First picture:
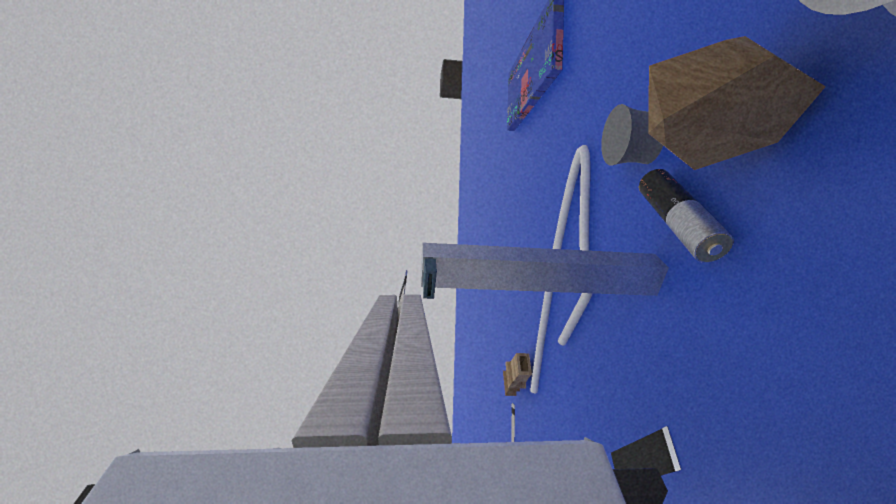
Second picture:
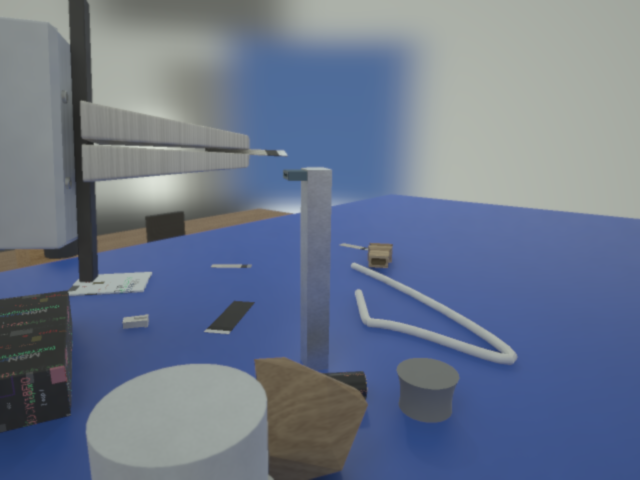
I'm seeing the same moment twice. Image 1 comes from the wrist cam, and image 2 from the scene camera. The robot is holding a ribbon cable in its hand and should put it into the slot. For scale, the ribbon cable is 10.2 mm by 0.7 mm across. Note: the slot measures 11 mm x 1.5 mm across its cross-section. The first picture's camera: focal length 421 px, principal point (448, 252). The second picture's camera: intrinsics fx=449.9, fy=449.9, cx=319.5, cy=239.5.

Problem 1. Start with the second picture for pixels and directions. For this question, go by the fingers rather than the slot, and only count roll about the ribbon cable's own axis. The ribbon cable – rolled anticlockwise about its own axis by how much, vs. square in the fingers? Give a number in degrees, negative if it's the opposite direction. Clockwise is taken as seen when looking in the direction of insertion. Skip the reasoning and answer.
-17.0
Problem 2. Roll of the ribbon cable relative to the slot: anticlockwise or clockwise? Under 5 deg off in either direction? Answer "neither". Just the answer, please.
Clockwise
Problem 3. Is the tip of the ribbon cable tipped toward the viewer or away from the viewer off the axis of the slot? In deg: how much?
Away, 0.3 deg
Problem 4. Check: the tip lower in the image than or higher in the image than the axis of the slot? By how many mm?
Higher, 10.8 mm
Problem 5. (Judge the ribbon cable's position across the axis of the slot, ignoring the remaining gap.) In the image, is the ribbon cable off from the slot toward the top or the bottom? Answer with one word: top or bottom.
top
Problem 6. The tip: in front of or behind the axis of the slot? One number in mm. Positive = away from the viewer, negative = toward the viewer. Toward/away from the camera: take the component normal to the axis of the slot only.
-2.9
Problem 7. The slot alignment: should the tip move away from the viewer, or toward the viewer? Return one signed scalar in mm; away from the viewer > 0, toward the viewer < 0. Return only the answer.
+2.9
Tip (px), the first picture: (403, 280)
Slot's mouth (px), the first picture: (429, 285)
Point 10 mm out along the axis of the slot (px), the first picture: (430, 299)
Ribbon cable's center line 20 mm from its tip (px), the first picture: (400, 310)
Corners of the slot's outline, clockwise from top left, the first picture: (429, 274), (432, 274), (430, 296), (427, 296)
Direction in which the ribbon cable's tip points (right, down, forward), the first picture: [-0.03, -0.49, 0.87]
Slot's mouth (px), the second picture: (285, 175)
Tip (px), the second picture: (285, 153)
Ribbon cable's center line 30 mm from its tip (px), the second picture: (225, 150)
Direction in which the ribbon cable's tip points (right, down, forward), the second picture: [0.96, -0.01, 0.27]
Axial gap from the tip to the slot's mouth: 0.2 mm
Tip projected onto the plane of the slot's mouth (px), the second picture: (286, 153)
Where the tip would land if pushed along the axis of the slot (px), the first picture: (403, 280)
